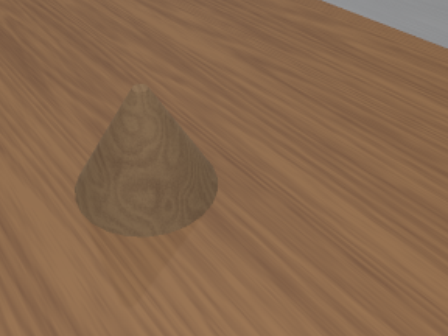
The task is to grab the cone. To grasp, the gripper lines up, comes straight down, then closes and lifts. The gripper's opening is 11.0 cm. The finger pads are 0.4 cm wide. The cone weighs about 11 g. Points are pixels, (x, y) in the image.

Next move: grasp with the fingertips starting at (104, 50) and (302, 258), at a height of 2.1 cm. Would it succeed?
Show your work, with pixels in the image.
Way in: clear.
The fingers overlap it by 0.5 cm from their tips.
They only catch its edge, so the first finger pushes it aside.
Answer: No
